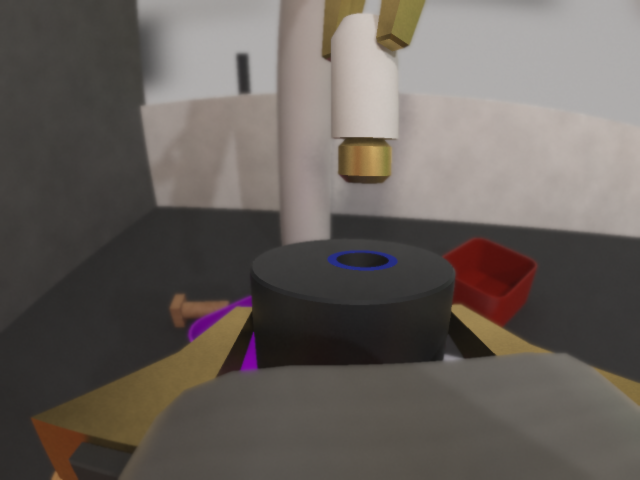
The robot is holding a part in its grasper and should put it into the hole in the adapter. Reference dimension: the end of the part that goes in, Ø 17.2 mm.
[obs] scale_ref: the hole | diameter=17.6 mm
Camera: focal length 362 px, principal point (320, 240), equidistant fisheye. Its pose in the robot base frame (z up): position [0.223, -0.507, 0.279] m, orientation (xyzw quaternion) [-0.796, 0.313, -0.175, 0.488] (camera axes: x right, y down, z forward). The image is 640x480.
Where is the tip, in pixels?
(364, 182)

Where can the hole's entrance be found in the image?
(362, 259)

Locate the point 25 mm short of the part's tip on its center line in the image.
(365, 104)

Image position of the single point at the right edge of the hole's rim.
(388, 260)

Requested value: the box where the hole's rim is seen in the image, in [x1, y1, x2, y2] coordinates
[336, 252, 388, 267]

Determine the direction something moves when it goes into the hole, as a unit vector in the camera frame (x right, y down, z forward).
[0.00, 0.97, 0.23]

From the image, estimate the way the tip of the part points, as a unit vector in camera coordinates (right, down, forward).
[0.00, 0.97, 0.24]

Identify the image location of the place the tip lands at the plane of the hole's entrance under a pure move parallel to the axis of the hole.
(362, 259)

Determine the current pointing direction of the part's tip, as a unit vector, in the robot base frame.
[-0.18, -0.16, -0.97]

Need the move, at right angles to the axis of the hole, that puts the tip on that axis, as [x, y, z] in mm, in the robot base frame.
[0.0, 0.0, 0.0]

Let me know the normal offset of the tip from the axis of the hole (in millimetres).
0.0
